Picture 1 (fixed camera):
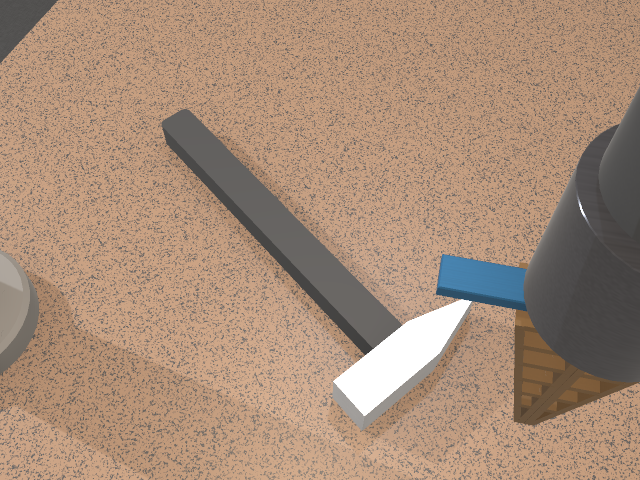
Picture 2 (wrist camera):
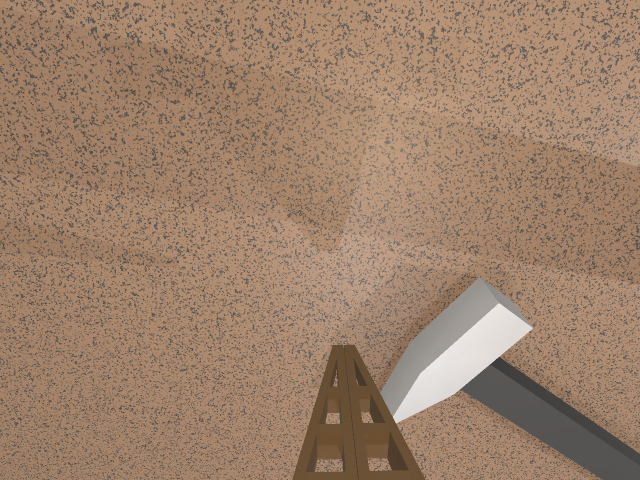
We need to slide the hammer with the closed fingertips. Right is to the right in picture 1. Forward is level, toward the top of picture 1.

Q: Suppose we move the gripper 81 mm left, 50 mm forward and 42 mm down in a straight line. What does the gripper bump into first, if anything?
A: The hammer
